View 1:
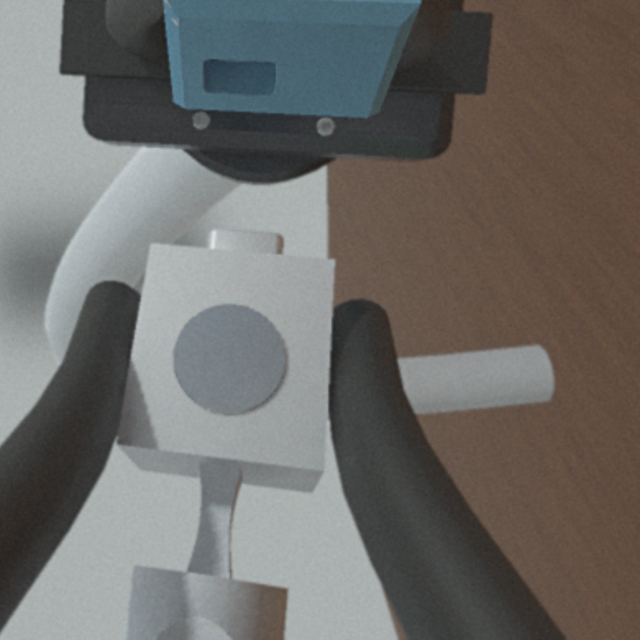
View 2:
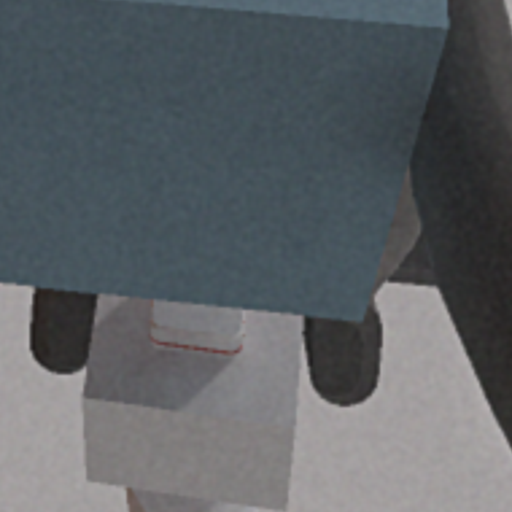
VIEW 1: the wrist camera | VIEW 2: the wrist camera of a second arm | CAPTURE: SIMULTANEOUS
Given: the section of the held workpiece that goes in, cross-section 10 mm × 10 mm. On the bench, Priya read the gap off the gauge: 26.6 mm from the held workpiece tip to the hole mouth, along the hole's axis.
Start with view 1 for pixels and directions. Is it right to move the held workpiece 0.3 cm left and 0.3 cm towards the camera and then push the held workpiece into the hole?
Not yet. That move goes the wrong way. Swing the held workpiece's tail end 2.1° right and 3.0° away from the camera, pivoting on its tip. Roll it 2.6° clockwise, as seen from its tail end. Shift the held workpiece 0.3 cm left and 0.3 cm away from the camera. Then push it straight in.

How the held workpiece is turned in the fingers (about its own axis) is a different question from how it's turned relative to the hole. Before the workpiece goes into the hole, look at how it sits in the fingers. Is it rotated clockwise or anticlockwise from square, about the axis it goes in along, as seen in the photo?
It's rotated anticlockwise from square.
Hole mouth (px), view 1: (239, 78)
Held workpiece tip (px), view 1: (246, 242)
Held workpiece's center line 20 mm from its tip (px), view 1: (231, 385)
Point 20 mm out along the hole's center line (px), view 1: (229, 204)
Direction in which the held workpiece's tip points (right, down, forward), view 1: [0.14, -0.94, 0.31]
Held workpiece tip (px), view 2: (200, 289)
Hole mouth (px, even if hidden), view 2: (242, 188)
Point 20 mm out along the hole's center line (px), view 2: (228, 290)
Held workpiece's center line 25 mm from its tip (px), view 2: (197, 378)
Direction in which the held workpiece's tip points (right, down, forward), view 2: [-0.07, -0.62, -0.78]
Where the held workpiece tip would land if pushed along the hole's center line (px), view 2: (215, 155)
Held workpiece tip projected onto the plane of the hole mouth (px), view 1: (258, 68)
